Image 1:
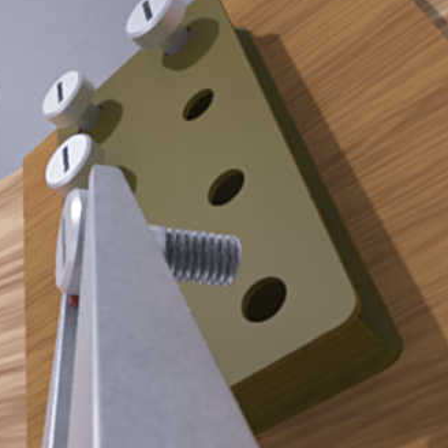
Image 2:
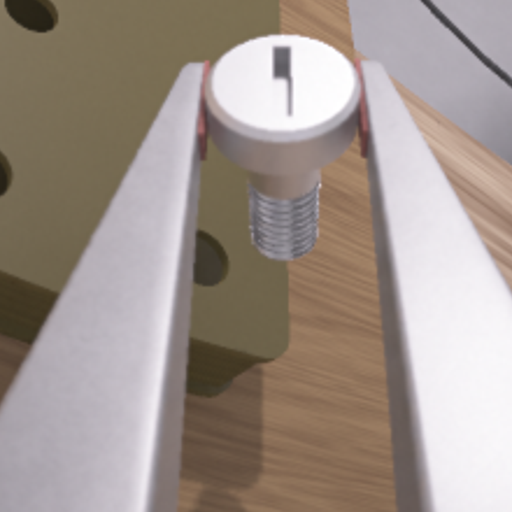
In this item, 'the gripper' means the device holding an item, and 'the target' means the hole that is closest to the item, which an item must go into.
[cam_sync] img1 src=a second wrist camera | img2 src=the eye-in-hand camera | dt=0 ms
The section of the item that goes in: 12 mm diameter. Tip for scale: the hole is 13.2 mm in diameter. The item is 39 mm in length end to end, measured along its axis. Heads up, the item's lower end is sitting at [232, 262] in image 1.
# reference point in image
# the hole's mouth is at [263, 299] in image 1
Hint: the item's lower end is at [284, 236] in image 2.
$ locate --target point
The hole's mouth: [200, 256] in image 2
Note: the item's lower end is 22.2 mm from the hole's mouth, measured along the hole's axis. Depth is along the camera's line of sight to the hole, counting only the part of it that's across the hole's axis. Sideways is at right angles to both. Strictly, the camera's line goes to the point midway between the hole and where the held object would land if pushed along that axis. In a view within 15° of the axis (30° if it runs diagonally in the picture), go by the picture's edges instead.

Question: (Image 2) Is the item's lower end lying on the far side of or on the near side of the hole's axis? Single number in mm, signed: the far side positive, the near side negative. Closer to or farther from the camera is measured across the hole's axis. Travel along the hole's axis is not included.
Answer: -2
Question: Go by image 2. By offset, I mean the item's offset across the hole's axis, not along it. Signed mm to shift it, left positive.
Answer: 7 mm
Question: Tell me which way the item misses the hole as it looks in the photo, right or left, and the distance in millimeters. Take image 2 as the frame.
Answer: Right, 7 millimeters
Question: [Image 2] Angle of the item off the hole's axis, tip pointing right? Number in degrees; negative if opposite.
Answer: 28
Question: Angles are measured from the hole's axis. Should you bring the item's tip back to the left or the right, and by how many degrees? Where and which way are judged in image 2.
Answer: The left, 28°
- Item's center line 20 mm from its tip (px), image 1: [146, 251]
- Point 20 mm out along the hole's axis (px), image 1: [216, 260]
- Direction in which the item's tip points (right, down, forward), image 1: [0.98, 0.11, 0.16]
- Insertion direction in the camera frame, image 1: [0.70, 0.45, 0.55]
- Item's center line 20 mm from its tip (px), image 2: [283, 163]
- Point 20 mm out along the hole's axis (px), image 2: [255, 207]
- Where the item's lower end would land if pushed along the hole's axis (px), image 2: [219, 289]
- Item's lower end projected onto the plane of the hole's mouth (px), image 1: [285, 307]
